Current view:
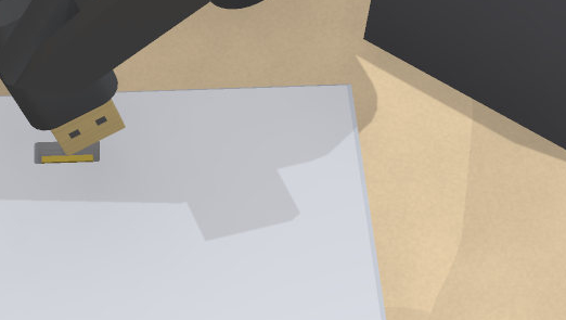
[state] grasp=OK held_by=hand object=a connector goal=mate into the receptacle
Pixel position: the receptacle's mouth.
(67, 152)
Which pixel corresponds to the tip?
(92, 133)
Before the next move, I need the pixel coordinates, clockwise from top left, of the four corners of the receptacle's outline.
(34, 142), (99, 140), (100, 161), (33, 163)
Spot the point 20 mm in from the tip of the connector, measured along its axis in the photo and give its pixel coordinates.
(59, 76)
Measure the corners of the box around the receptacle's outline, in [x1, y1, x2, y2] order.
[33, 140, 100, 163]
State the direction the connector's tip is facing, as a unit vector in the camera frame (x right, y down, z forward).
[0.26, 0.50, 0.83]
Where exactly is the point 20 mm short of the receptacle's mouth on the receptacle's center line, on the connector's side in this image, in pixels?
(59, 88)
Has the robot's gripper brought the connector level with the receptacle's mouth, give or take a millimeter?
No
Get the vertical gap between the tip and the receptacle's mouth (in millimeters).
6.2
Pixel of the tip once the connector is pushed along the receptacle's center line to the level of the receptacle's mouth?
(94, 152)
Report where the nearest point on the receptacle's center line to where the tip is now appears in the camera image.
(64, 133)
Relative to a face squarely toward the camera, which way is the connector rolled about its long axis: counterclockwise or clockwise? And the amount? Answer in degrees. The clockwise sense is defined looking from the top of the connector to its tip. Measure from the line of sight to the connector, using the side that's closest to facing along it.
4 degrees clockwise
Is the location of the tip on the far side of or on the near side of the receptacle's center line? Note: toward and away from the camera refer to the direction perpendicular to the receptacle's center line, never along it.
Near side
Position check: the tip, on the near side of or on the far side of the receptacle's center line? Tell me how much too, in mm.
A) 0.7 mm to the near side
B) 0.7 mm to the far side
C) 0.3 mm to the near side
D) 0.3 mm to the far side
A
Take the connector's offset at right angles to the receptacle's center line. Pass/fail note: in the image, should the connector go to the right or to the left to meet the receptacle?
To the left
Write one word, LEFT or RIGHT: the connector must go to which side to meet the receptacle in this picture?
LEFT
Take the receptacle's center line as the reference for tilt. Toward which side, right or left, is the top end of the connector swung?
left
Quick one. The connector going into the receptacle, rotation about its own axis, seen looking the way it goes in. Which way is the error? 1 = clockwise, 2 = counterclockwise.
2
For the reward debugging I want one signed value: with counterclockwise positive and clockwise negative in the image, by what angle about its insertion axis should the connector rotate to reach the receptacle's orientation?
-20°
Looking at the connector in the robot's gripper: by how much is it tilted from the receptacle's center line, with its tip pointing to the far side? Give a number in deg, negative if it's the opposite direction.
2
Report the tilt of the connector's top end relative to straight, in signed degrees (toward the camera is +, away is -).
+2°
